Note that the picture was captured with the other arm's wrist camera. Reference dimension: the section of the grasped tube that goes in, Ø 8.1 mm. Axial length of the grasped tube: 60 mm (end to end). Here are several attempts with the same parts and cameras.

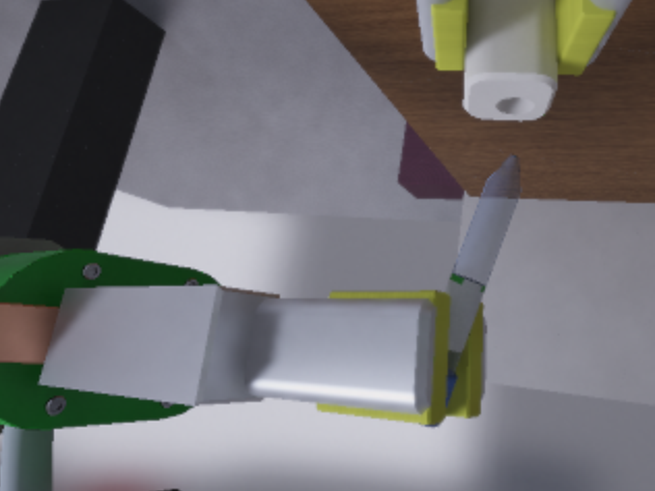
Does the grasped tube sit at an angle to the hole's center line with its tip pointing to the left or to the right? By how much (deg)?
20° right
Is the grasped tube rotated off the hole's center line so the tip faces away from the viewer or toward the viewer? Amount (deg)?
9° toward
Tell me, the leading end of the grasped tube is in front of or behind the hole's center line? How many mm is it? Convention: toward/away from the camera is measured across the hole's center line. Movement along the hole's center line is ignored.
0.3 mm behind
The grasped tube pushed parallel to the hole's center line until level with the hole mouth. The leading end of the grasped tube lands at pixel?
(515, 106)

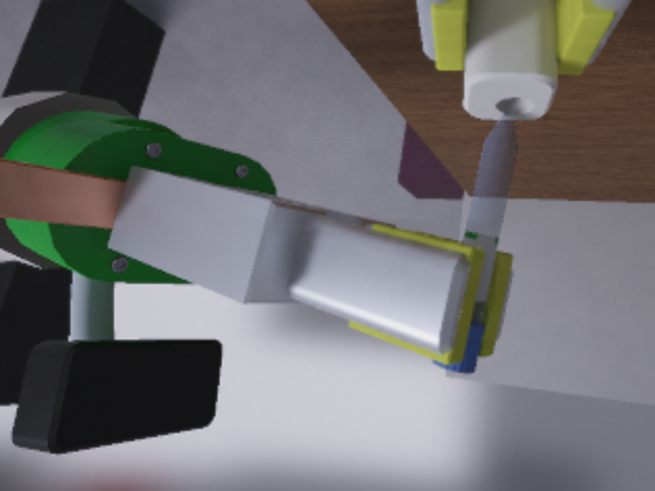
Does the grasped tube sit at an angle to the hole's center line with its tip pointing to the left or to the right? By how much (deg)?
11° right
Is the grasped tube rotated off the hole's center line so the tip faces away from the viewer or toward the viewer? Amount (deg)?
11° toward
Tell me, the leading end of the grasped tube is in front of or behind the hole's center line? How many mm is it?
3.6 mm behind
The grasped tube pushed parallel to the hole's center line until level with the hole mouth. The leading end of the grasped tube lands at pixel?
(508, 112)

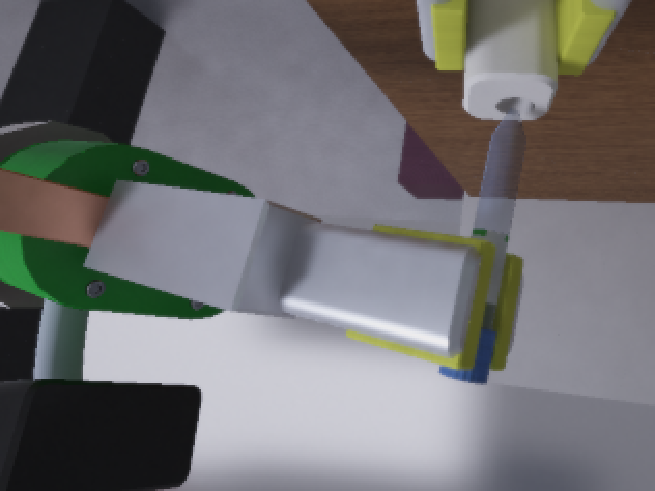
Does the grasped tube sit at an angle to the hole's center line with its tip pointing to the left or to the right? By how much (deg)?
10° right
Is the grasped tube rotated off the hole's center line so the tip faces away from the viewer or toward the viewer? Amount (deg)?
4° toward
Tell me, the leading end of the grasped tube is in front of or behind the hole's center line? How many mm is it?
0.3 mm in front
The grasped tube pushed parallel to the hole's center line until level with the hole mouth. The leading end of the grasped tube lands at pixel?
(514, 105)

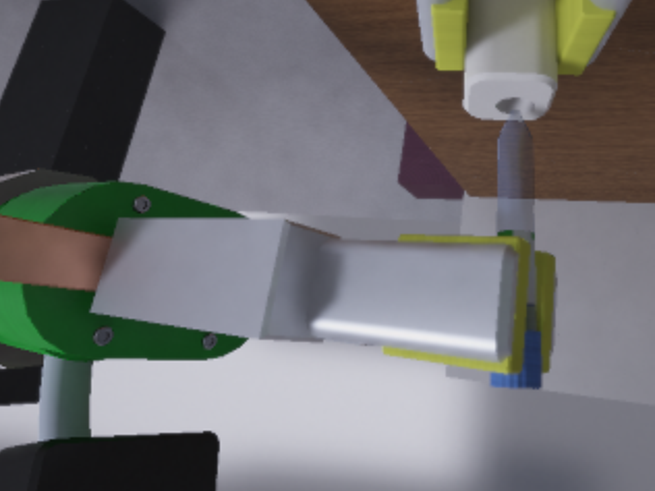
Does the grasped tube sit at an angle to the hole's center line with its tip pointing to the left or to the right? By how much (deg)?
0°
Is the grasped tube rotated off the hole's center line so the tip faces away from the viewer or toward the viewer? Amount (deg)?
1° away
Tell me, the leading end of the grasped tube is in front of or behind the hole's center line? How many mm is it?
0.5 mm behind
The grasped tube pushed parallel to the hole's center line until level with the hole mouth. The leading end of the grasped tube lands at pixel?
(515, 107)

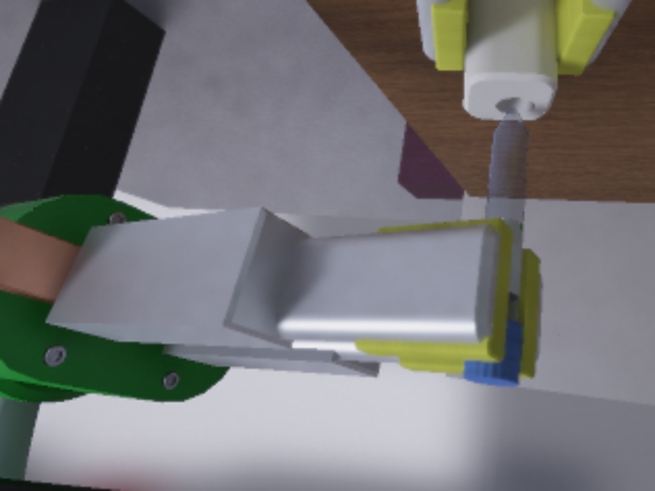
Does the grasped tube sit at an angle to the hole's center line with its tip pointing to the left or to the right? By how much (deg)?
4° right
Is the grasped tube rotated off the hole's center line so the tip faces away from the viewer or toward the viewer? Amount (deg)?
10° away
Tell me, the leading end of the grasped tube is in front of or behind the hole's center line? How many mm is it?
0.1 mm behind
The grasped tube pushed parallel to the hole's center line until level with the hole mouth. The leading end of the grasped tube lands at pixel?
(513, 106)

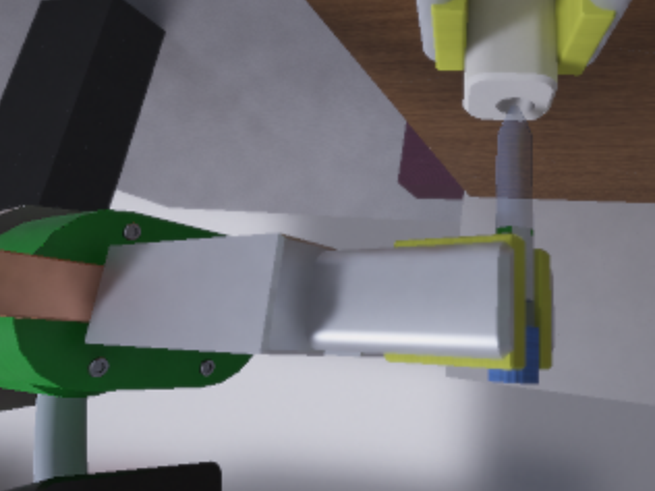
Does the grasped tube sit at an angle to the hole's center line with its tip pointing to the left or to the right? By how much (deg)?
0°
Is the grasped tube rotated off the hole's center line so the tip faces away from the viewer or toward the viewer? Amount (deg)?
0°
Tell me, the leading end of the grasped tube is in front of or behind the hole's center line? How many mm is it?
0.0 mm
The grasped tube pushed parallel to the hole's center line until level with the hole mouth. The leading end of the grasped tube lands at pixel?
(515, 106)

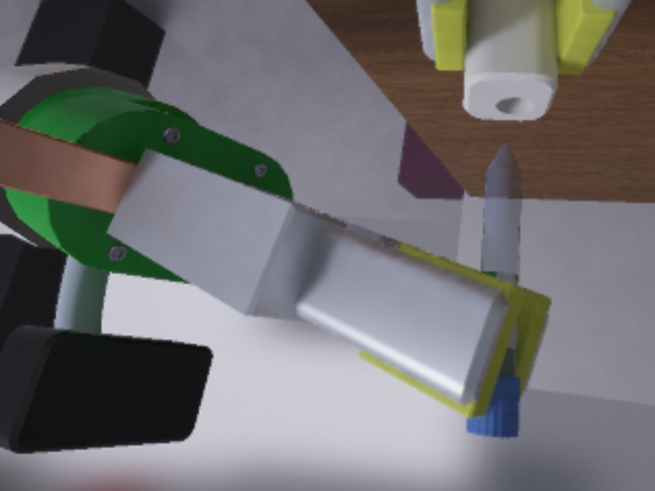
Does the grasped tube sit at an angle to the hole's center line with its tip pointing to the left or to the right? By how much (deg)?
2° right
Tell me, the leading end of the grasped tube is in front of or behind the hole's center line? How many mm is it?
0.7 mm behind
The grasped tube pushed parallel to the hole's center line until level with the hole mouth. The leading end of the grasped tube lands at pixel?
(505, 107)

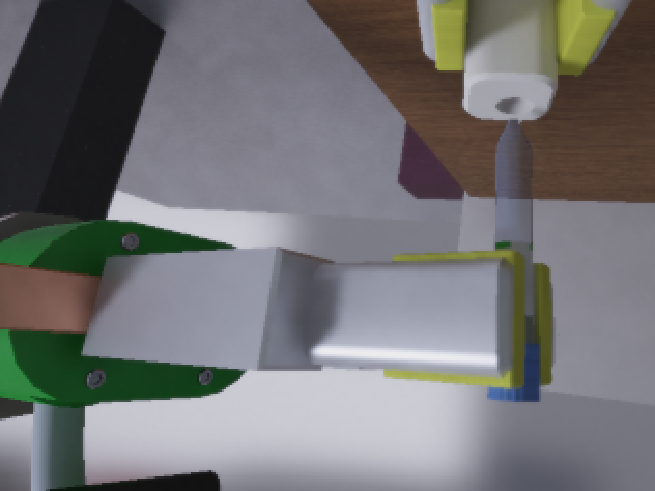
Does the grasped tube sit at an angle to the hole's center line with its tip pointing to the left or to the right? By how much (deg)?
0°
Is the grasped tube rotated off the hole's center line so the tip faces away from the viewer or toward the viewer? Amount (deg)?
0°
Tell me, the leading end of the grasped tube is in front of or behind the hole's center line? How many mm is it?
0.1 mm behind
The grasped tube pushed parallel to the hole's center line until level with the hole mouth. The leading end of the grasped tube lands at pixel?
(513, 106)
